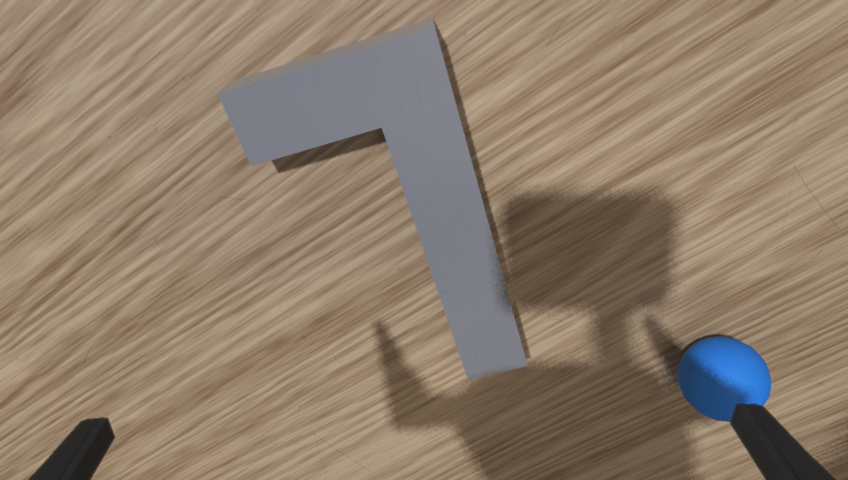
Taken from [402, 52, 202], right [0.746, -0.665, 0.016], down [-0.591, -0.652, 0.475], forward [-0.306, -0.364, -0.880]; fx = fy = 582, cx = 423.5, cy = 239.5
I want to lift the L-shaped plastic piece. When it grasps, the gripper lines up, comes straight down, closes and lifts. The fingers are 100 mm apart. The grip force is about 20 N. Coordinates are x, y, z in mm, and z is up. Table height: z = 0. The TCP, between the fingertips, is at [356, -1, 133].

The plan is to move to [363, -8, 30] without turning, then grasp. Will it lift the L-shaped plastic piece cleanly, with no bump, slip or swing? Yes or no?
No

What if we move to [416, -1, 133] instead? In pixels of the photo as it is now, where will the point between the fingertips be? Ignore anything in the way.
[765, 191]

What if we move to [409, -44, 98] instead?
[739, 280]

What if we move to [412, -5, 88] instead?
[640, 126]

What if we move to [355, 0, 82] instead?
[415, 261]

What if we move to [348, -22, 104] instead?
[459, 390]

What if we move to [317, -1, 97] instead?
[296, 388]

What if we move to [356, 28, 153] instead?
[262, 412]
